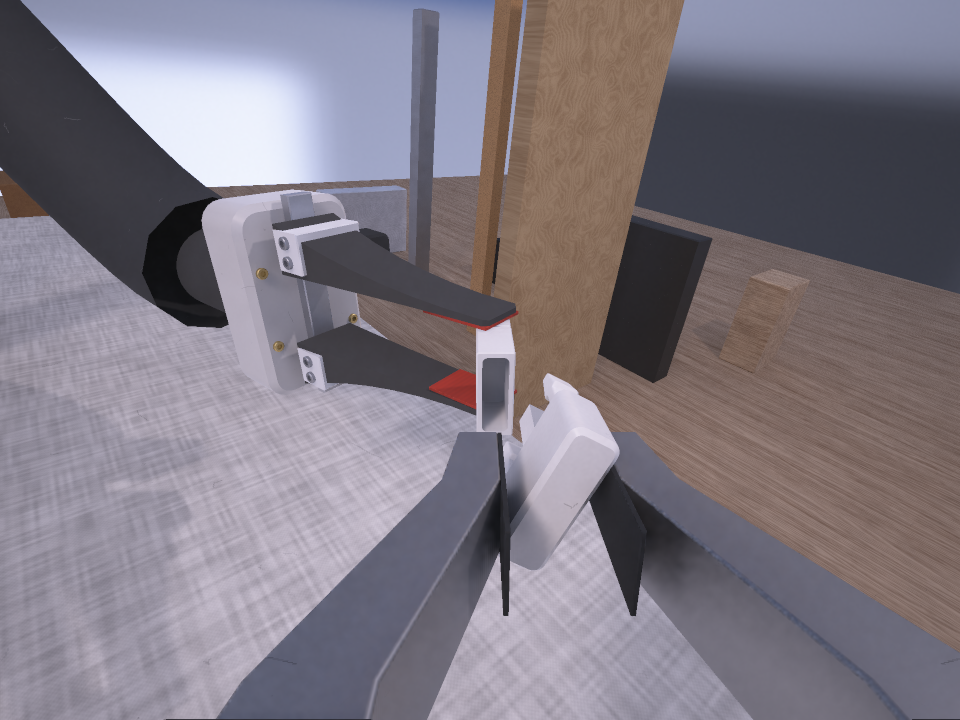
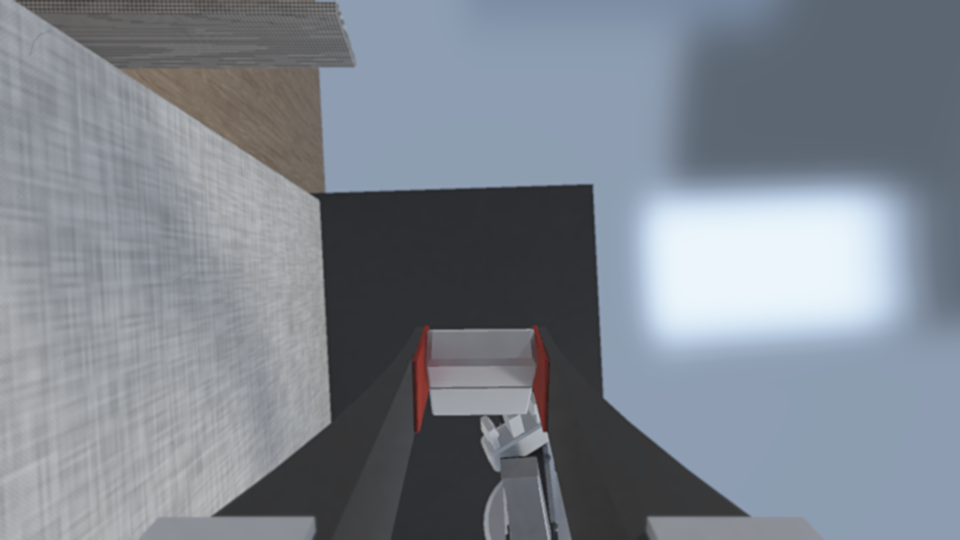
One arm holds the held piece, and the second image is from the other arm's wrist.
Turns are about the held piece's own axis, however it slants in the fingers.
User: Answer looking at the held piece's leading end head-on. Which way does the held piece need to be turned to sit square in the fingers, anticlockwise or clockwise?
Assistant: Clockwise
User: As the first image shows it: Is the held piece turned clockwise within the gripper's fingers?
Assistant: Yes
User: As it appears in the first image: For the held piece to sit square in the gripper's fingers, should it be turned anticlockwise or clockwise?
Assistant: Anticlockwise
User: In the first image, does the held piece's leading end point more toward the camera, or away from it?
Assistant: Away
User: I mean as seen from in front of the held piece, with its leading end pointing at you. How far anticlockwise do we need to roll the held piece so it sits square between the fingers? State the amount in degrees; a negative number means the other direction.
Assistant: -27.5
